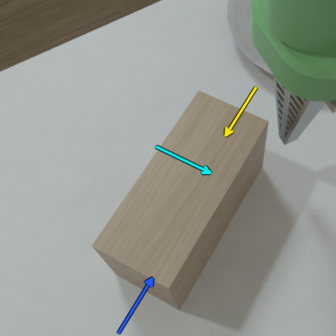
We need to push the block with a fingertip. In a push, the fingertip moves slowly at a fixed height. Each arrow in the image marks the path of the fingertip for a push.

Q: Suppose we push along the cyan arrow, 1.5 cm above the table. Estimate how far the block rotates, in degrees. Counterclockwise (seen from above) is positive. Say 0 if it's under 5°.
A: -29
